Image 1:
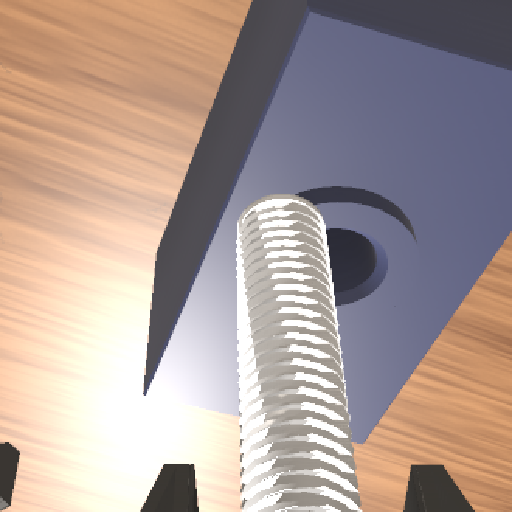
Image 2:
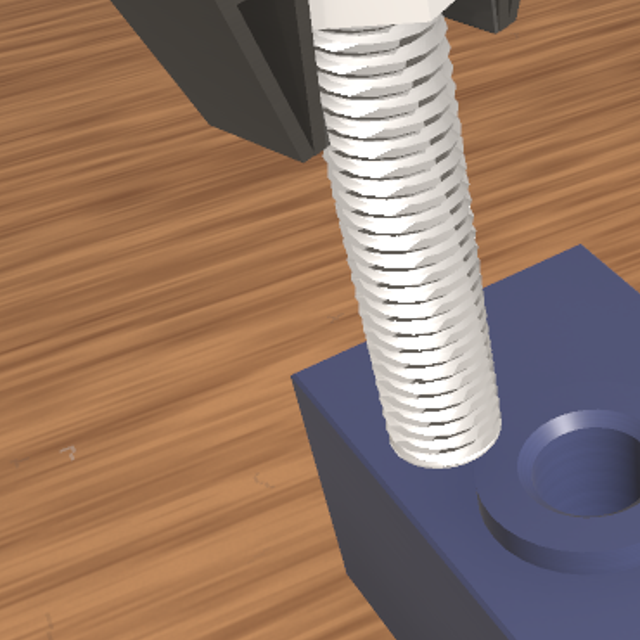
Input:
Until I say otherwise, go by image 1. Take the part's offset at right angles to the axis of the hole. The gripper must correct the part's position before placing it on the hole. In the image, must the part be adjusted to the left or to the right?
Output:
To the right

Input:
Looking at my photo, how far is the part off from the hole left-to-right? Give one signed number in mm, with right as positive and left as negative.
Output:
-9.0 mm

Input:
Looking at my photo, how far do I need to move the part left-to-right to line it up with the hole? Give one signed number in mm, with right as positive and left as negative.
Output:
+9.0 mm

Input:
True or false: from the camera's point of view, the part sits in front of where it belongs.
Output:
True
